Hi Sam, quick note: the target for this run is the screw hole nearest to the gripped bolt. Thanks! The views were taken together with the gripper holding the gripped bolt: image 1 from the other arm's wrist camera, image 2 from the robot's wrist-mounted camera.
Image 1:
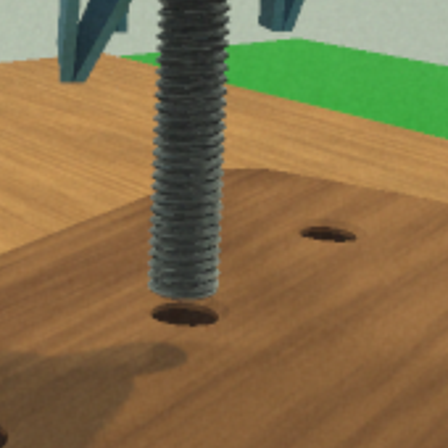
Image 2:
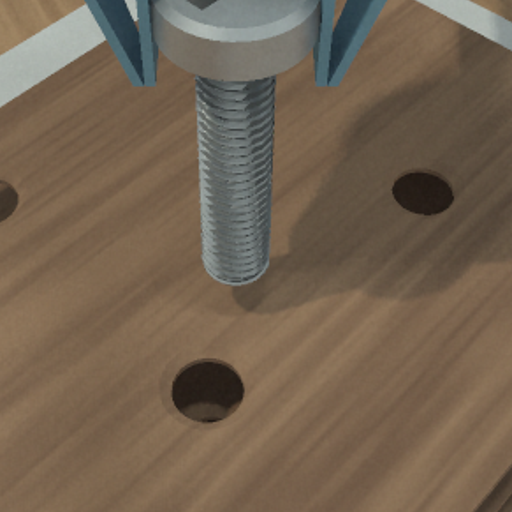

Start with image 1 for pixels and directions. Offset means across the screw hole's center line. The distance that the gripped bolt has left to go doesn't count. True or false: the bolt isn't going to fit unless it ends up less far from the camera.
False
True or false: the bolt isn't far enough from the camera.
True
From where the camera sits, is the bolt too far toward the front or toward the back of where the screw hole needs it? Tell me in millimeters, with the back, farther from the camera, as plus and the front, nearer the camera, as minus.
-19.0 mm
